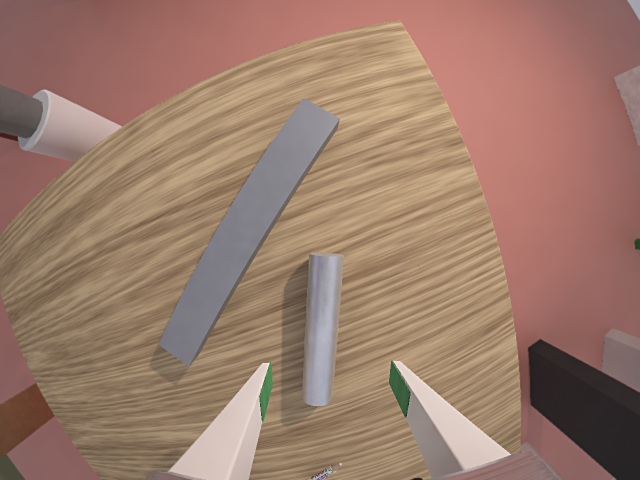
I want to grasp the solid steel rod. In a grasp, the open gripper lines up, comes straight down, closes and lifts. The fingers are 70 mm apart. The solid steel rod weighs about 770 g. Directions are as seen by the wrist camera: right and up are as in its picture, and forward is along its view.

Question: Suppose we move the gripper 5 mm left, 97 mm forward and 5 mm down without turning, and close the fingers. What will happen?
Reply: It's held firmly, and lifts cleanly.

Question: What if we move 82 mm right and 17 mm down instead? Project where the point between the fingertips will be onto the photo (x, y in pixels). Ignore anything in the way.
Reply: (456, 386)

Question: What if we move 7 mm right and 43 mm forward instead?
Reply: (338, 347)

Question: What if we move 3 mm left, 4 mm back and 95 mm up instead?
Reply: (328, 208)

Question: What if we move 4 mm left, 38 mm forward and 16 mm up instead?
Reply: (324, 330)
